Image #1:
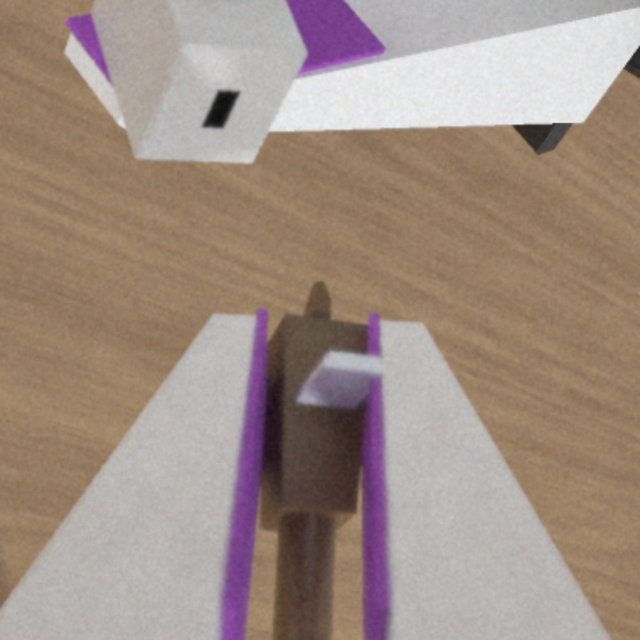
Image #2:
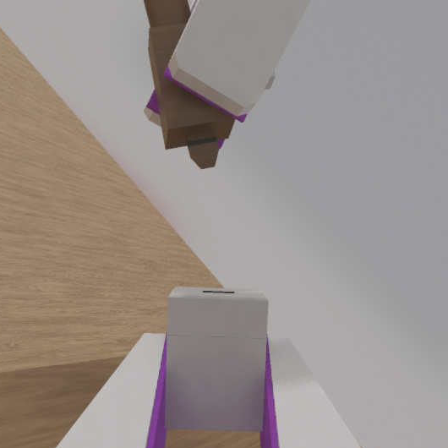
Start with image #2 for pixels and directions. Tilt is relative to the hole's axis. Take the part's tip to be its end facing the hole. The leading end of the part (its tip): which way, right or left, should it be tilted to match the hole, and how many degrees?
Left, 15.9°
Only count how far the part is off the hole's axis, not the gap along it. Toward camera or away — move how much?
5 mm away from the camera.
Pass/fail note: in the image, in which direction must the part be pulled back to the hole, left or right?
Right
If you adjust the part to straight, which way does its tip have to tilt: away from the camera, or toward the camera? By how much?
Away from the camera, 14.8 degrees
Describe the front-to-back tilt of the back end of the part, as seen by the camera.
Leaning away from the camera
